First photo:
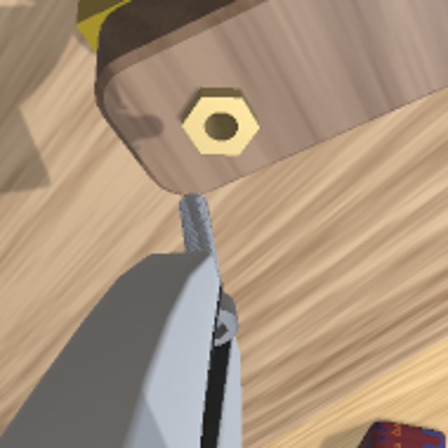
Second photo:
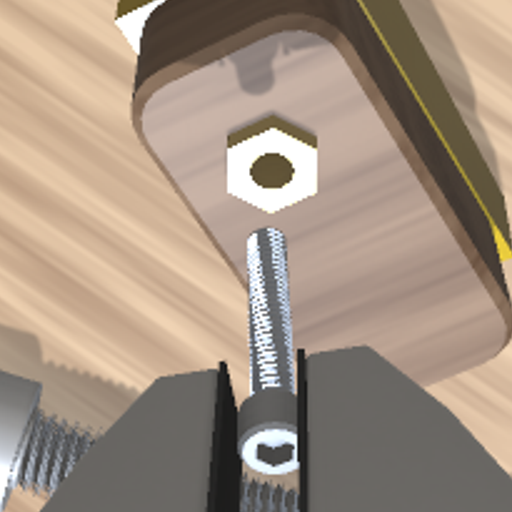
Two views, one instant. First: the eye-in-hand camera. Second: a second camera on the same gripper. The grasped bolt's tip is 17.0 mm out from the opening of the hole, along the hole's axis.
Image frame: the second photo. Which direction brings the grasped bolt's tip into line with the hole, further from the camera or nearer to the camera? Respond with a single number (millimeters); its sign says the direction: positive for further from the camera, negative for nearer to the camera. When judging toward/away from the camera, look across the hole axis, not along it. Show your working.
The second photo: tip at [266, 241], hole at [272, 171]
The first photo: tip at [193, 203], hole at [221, 126]
Let g be the gap along the axis, d the offset away from the second photo's camera, and s the offset to the right in the second photo
s ≈ -0.7 mm
In the second photo it looks 6.7 mm out along the axis: 0.62 g + 0.79 d = 6.7
In the first photo it looks -4.9 mm across the axis (right is positive): 1.0 d + 0.07 s = -4.9
Solving: g = 17.0 mm, d = -4.9 mm
Final answer: 4.9
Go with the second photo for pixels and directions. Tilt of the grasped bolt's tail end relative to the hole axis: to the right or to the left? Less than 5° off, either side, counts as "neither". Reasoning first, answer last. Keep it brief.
Tip at [266, 241]
20 mm back along its center line: [273, 412]
If it were straight, that would be at [270, 402]
The difference has a component of 2.6 px to the right
At about 11.67 px/mm, that's 2.6 / 11.67 = 0.2 mm
Its tail end leans asin(0.2 / 20) = 1° that way, so its tip points to the left
Final answer: neither
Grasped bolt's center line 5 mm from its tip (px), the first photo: [197, 227]
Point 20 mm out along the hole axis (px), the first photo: [230, 212]
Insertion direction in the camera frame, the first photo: [-0.17, -0.73, 0.66]
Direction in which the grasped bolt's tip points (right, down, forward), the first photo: [-0.23, -0.72, 0.66]
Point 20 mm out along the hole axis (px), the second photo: [275, 300]
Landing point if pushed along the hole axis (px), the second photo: [264, 135]
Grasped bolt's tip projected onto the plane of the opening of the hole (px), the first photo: [188, 131]
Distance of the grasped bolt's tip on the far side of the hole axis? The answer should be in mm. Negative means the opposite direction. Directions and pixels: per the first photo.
0.6
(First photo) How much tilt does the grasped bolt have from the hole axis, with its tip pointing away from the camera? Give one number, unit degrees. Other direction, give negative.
1
